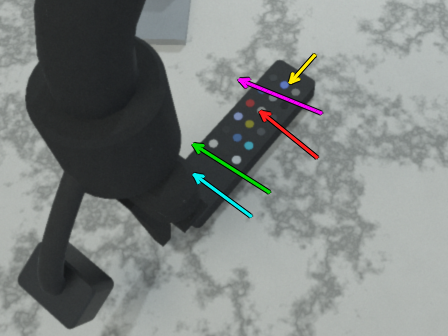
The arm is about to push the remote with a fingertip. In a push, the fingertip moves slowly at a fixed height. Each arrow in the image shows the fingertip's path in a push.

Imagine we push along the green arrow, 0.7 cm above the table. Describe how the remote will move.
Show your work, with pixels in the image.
The push goes from (268, 192) to (194, 144).
In the image, it goes mostly left.
The center of mass is at (240, 139).
The push's line passes below the center of mass.
Pushing left, below the center of mass, turns it clockwise.
Answer: It slides, and turns clockwise by about 35° (seen from above).
